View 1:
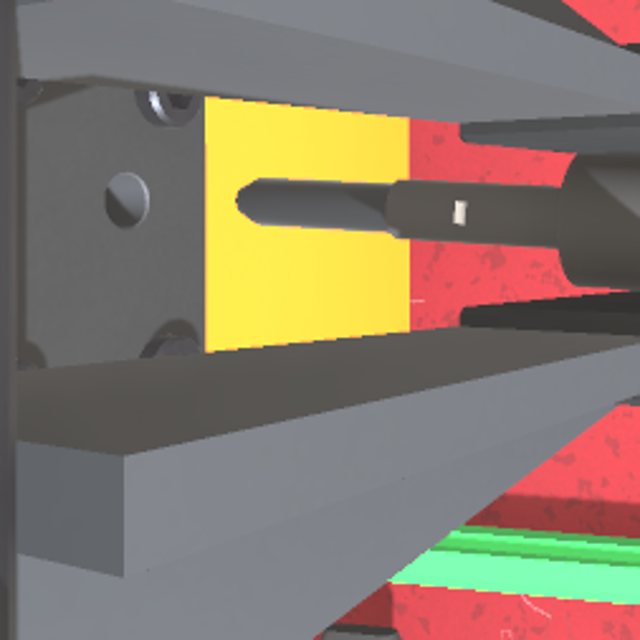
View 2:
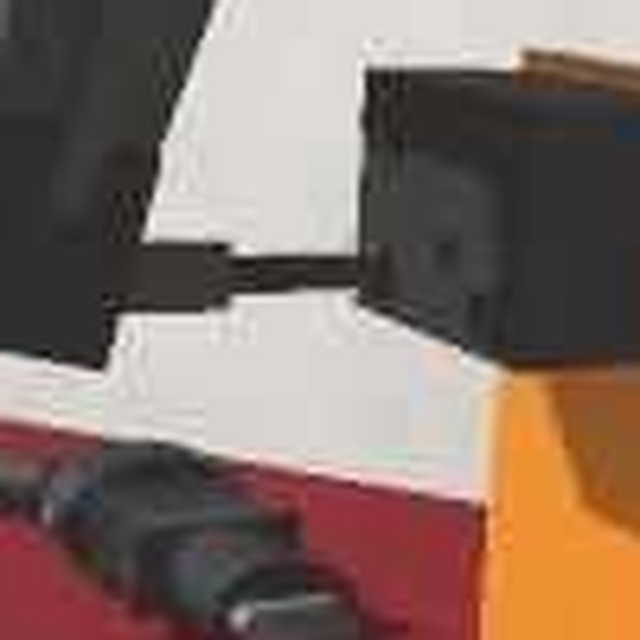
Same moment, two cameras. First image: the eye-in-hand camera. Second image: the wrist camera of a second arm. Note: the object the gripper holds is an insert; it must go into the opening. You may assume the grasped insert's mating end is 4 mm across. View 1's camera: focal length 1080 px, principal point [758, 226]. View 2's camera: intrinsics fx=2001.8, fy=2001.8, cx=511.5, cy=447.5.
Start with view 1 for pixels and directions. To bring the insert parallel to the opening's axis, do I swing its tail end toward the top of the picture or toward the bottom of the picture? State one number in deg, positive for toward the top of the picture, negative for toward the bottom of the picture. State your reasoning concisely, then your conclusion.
Leading end at [245, 200]
30 mm back along its center line: [583, 218]
If it were straight, that would be at [584, 197]
The difference has a component of 20.8 px toward the bottom of the picture
At about 12.88 px/mm, that's 20.8 / 12.88 = 1.6 mm
Its tail end leans asin(1.6 / 30) = 3° that way, so its leading end points toward the top of the picture
So: 3
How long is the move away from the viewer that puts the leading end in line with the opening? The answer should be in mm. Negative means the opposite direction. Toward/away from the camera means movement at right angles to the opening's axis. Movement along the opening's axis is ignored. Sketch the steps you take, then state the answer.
View 1: leading end at [245, 200], opening at [127, 201]
View 2: leading end at [360, 271], opening at [447, 257]
Let g be the gap along the axis, d the offset away from view 1's camera, and s the offset downward in view 1
s ≈ 0.0 mm
In view 1 it looks 8.5 mm out along the axis: 0.74 g + 0.67 d = 8.5
In view 2 it looks 1.1 mm across the axis (down is positive): 0.98 d - 0.18 s = 1.1
Solving: g = 10.5 mm, d = 1.1 mm
So: -1.1
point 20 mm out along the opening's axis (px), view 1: [339, 199]
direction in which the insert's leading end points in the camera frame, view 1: [-0.98, -0.05, 0.21]
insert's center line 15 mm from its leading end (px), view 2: [226, 275]
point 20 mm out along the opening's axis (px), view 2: [279, 263]
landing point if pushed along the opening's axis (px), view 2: [446, 267]
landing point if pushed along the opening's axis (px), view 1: [137, 201]
